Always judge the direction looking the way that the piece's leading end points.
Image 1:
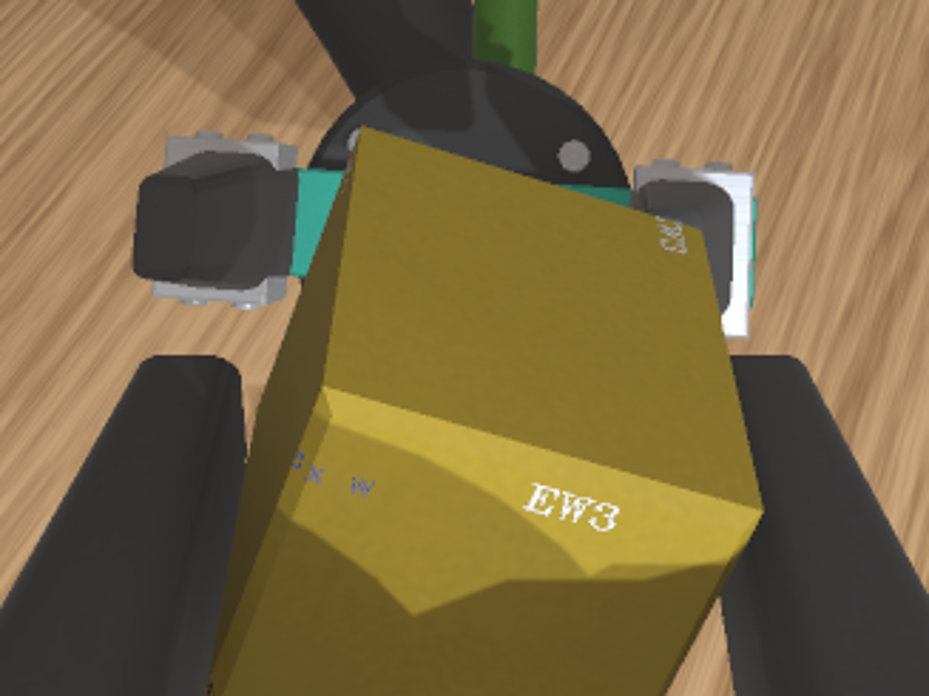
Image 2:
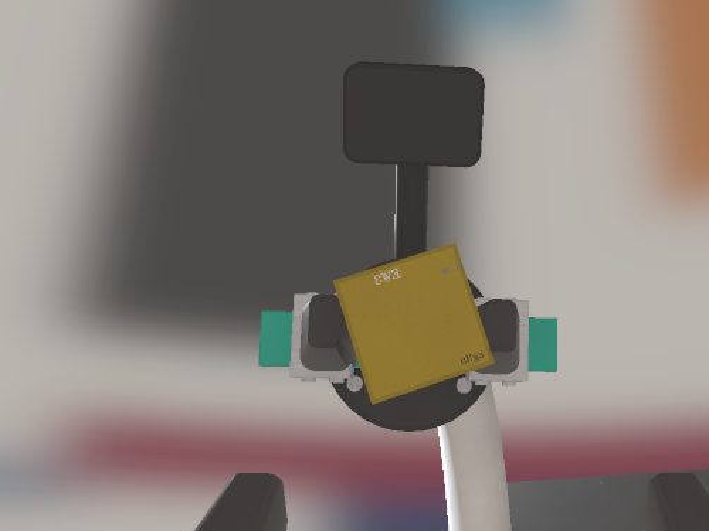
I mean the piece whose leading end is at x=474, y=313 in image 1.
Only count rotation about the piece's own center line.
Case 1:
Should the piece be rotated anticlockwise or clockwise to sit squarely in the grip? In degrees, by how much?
anticlockwise, 20 degrees
